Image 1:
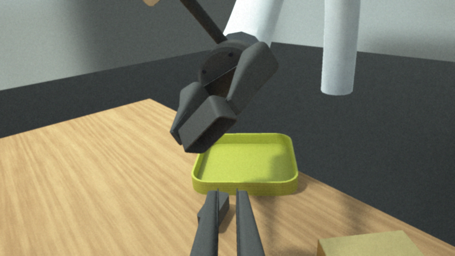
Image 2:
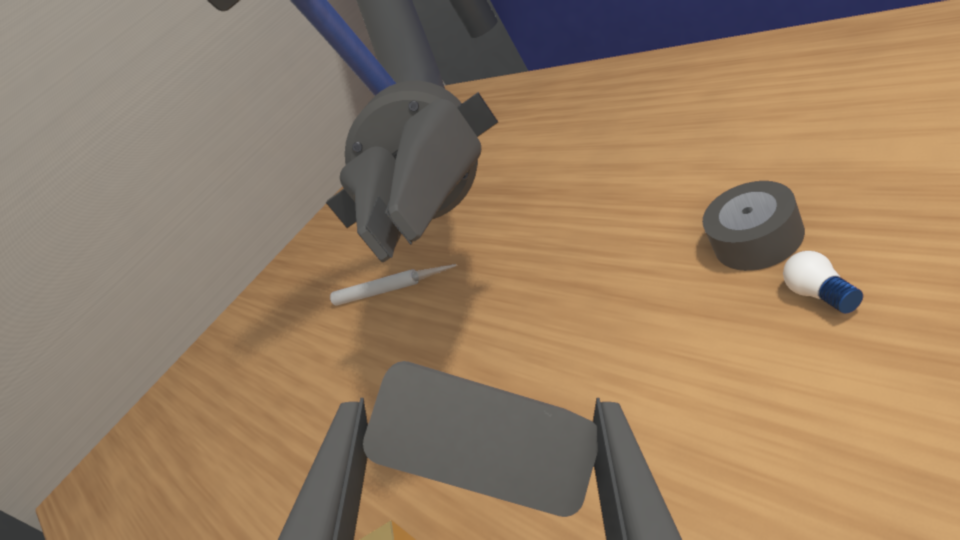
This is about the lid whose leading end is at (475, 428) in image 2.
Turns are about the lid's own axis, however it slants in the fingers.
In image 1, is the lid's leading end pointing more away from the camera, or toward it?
Toward

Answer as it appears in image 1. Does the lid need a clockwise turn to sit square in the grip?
Yes

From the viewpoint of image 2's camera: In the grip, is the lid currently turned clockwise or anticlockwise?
Clockwise

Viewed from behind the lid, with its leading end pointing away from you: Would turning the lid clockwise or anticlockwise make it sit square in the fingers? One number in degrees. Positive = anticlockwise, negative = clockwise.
+17

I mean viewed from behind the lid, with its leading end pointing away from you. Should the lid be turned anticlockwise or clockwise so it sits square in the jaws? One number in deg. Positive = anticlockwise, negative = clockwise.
+17
